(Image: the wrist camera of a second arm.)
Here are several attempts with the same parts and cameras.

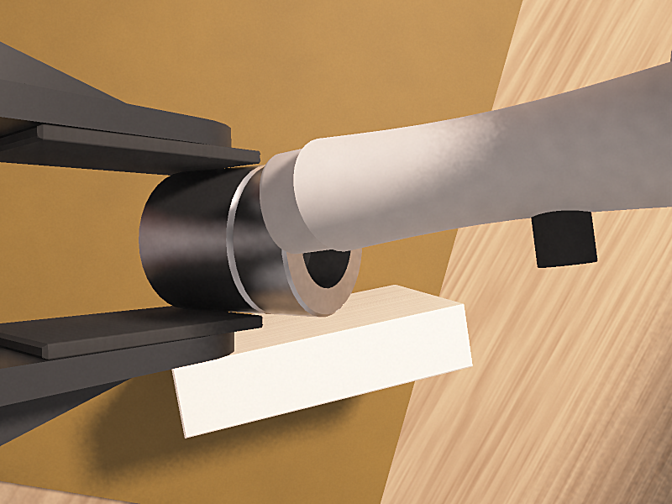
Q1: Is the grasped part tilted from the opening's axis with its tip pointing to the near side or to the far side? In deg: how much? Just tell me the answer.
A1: Near side, 5 deg
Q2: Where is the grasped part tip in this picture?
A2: (285, 204)
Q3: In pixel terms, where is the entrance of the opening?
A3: (328, 238)
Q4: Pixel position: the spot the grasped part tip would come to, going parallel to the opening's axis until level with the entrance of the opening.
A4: (273, 205)

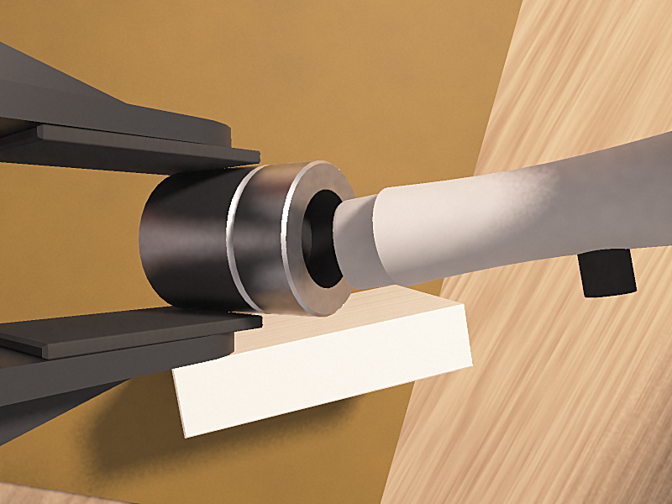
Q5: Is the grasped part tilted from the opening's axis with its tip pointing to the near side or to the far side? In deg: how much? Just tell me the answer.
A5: Near side, 8 deg
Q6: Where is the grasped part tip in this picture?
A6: (350, 245)
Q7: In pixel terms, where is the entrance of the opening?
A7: (328, 238)
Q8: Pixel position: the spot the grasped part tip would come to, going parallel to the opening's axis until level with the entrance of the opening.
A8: (323, 245)

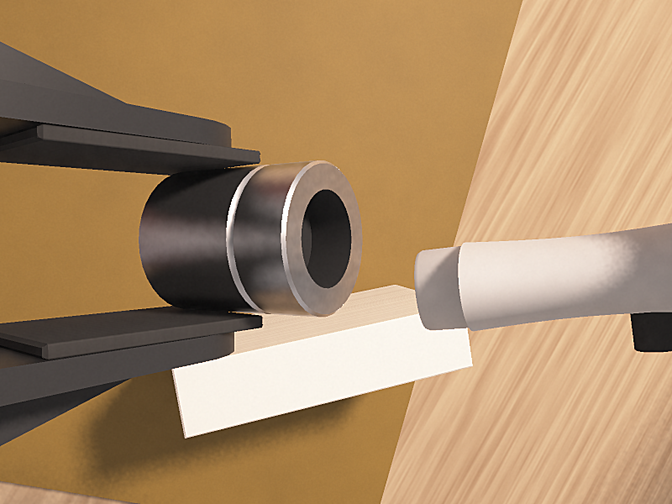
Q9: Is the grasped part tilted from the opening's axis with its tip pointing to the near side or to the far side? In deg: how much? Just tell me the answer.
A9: Near side, 10 deg
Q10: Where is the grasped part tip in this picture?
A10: (423, 290)
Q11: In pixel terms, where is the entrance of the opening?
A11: (328, 238)
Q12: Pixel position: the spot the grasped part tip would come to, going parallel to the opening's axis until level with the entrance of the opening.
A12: (370, 288)

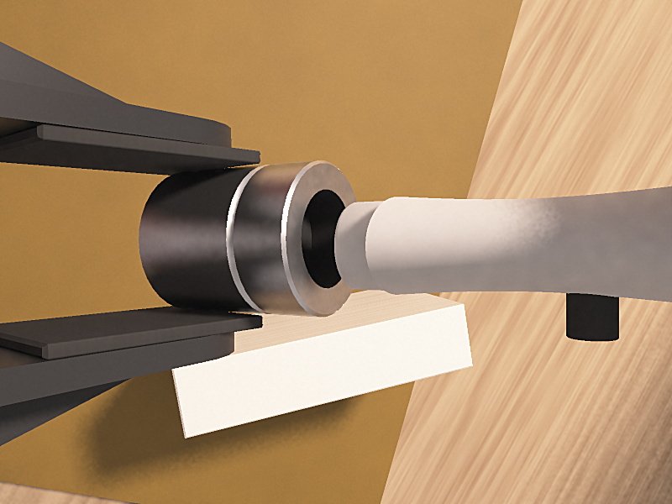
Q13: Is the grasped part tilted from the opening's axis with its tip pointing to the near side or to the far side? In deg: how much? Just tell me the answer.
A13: 0 deg
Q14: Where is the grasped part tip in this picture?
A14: (354, 245)
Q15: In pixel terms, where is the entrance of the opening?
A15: (328, 238)
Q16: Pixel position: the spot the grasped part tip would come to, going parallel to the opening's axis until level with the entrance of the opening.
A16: (333, 246)

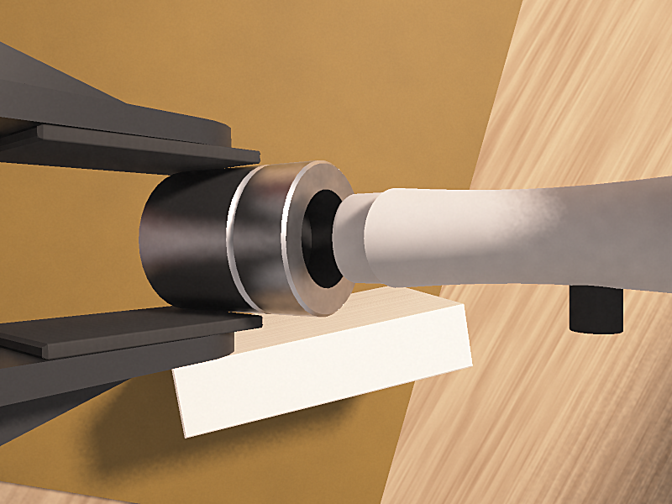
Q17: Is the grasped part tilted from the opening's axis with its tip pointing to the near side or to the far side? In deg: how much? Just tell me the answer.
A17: 0 deg
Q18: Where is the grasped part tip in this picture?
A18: (353, 238)
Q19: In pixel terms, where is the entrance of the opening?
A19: (328, 238)
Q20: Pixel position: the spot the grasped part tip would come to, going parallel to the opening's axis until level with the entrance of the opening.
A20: (328, 238)

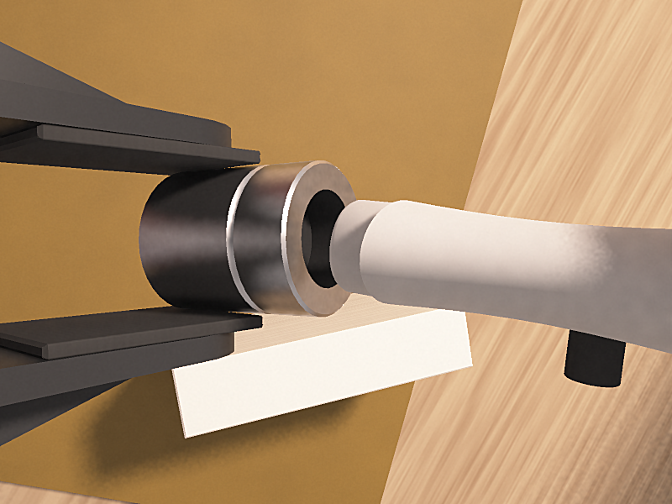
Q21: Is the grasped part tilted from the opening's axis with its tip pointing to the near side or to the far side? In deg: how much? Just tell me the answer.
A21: Far side, 2 deg
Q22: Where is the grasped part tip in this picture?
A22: (353, 245)
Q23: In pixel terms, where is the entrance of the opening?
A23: (328, 238)
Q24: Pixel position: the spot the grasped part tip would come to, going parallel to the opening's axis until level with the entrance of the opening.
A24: (316, 245)

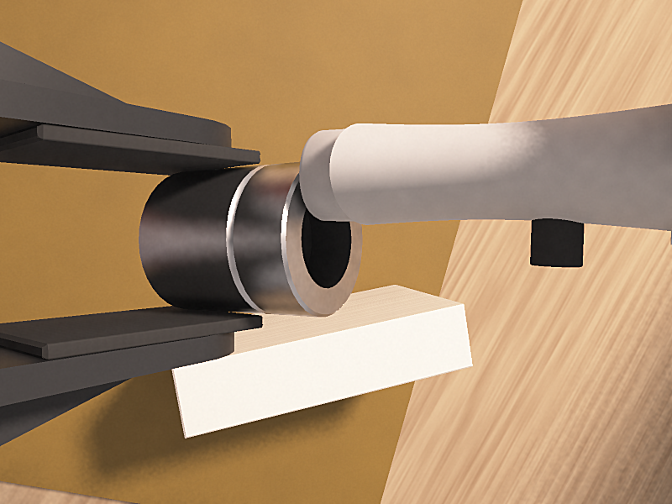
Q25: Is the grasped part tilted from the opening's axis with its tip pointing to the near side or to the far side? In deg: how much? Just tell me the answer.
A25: Near side, 2 deg
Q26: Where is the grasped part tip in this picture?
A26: (321, 176)
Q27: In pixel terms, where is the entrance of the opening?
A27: (328, 238)
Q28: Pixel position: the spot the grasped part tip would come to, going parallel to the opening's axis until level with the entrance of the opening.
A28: (318, 176)

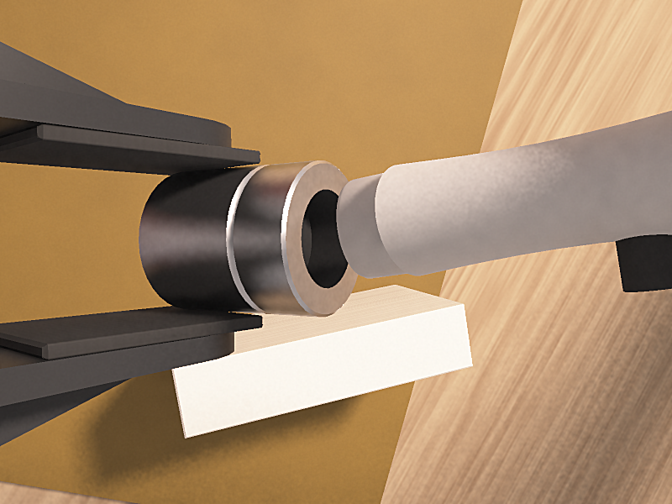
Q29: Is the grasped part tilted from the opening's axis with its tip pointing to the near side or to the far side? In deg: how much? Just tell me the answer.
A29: Near side, 2 deg
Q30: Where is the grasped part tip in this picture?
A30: (359, 229)
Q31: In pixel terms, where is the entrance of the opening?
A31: (328, 238)
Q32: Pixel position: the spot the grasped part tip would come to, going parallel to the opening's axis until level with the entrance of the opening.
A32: (297, 230)
